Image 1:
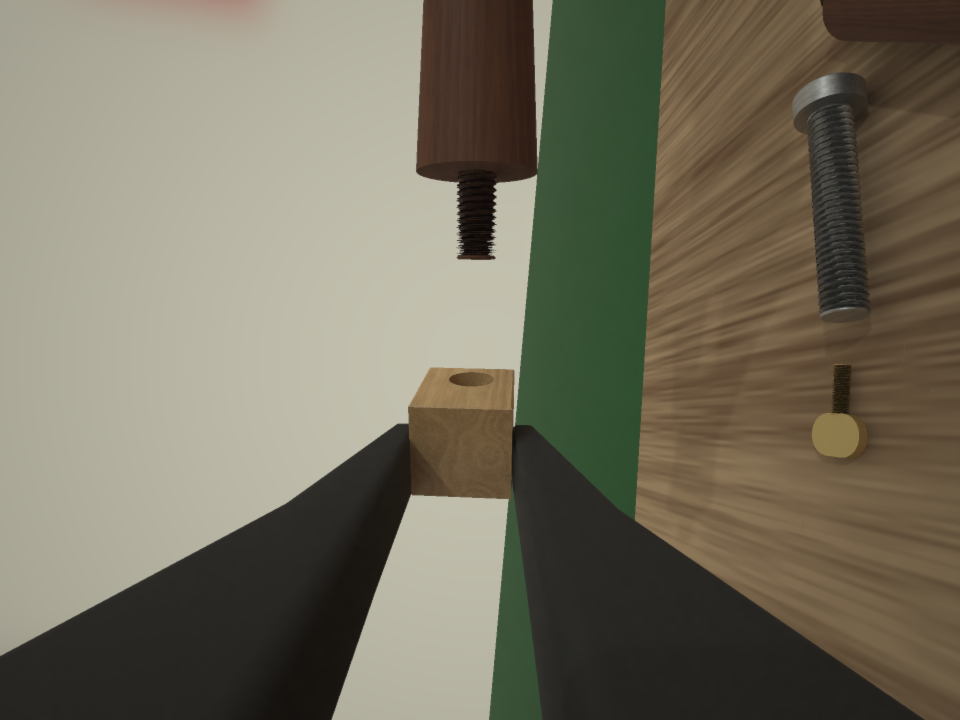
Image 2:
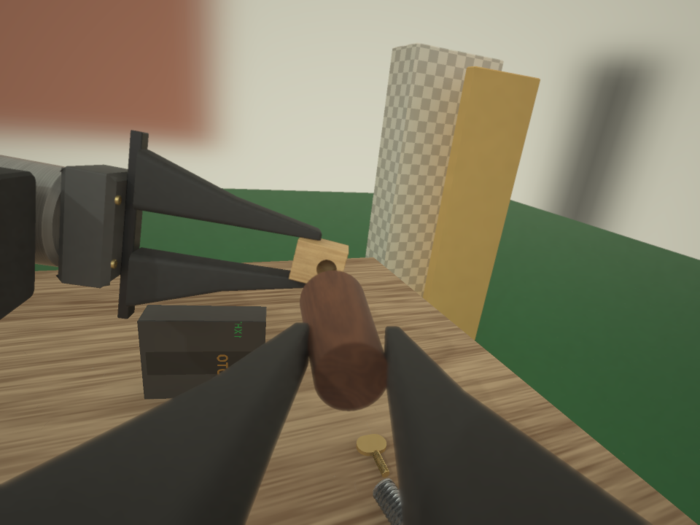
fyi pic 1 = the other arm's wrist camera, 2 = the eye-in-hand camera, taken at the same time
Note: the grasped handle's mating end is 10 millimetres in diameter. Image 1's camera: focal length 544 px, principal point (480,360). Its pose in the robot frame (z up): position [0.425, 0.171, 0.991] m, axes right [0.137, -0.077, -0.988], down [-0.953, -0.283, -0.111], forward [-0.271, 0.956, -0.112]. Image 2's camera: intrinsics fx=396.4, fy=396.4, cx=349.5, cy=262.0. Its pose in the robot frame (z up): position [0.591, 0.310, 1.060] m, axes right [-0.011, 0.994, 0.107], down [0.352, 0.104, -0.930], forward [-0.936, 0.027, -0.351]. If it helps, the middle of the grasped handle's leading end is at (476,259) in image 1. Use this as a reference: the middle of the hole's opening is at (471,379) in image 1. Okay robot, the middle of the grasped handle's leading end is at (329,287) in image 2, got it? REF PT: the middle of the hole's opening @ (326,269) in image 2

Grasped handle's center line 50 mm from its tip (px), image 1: (477,39)
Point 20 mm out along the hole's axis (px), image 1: (471,301)
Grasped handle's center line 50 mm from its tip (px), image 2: (339,329)
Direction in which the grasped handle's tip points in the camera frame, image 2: [-0.13, -0.25, 0.96]
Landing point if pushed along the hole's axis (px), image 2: (331,272)
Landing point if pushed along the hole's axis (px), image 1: (476,375)
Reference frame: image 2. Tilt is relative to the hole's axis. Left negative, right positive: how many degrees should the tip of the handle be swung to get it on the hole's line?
7°
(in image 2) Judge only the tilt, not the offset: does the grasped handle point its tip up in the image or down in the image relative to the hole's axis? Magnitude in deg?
Up, 2°
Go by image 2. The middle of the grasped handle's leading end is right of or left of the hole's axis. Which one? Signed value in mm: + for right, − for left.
2.8
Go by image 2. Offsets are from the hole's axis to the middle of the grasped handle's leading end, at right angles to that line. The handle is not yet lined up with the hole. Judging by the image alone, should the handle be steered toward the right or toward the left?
Toward the left
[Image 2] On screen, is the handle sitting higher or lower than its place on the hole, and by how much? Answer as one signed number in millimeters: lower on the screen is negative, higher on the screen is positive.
-1.7 mm
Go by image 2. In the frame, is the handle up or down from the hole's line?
It's down from the line in the frame.
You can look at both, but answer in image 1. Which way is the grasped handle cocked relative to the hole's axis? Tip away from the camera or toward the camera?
Toward
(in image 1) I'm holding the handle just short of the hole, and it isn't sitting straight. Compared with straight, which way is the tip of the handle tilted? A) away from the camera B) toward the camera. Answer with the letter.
B
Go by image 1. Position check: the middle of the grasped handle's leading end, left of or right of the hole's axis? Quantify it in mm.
Right, 1.2 mm
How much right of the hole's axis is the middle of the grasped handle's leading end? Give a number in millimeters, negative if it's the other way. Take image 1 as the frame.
1.2
